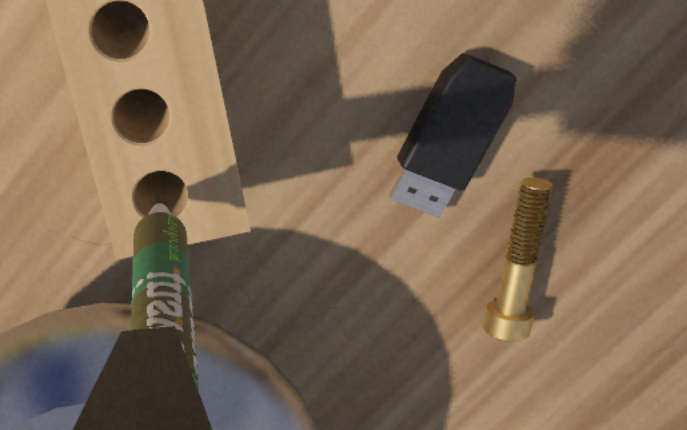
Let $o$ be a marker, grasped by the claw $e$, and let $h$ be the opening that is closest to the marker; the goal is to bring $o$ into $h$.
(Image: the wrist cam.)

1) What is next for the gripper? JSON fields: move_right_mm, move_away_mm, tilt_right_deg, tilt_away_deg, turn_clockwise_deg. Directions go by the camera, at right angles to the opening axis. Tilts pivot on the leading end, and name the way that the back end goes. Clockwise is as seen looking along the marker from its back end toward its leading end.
{"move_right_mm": 0.4, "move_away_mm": 0.0, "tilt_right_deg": 0, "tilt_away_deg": 0, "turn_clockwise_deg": 0}

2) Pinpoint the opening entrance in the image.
(161,197)

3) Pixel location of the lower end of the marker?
(159,202)

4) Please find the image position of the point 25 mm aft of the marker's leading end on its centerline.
(160,249)

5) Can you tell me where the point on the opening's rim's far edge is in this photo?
(161,222)

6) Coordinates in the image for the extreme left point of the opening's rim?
(134,197)

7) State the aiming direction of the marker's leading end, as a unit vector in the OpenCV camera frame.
[-0.01, -0.46, 0.89]

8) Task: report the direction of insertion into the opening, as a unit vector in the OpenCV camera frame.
[-0.01, -0.46, 0.89]

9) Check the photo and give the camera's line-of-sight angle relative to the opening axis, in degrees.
22

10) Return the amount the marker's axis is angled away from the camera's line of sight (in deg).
22

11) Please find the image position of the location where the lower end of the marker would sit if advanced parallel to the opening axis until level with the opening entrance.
(159,197)
